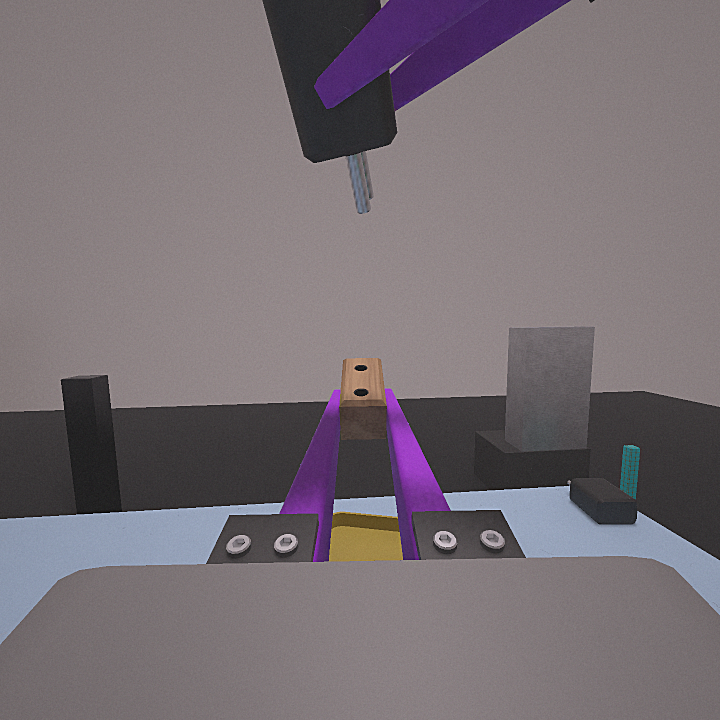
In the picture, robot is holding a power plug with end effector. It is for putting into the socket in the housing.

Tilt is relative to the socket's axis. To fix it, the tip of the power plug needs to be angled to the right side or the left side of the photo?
It needs to be angled to the left side.
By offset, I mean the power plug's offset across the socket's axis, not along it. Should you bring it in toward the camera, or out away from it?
In toward the camera
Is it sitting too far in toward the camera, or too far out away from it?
Too far out away from it
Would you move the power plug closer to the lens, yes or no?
Yes
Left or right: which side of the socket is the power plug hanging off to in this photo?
right
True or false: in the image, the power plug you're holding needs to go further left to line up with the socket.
True
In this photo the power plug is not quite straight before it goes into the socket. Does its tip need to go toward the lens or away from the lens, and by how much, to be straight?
Toward the lens, 7°
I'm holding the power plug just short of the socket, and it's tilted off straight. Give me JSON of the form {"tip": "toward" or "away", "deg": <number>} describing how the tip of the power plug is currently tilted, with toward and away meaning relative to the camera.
{"tip": "away", "deg": 7}
